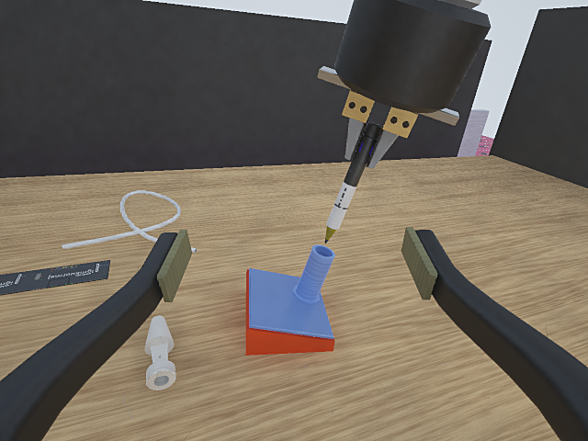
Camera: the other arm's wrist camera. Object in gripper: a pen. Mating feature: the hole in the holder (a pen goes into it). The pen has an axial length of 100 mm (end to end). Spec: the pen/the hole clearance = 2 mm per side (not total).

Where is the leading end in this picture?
(325, 243)

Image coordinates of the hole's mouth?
(323, 251)

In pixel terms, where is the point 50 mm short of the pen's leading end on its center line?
(348, 187)

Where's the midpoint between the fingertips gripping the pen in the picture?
(359, 161)

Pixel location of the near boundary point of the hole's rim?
(322, 255)

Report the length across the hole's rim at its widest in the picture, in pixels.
19 px

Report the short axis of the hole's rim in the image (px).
9 px

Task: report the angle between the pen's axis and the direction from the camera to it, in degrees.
66°

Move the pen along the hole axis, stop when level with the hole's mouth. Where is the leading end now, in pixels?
(324, 245)

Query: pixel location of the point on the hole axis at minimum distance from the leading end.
(324, 248)

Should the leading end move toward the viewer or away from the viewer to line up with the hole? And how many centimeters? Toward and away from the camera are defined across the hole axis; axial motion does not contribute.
Toward, 0.98 cm

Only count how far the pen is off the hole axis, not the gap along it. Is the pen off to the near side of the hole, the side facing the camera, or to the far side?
far

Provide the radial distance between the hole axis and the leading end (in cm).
0.99 cm
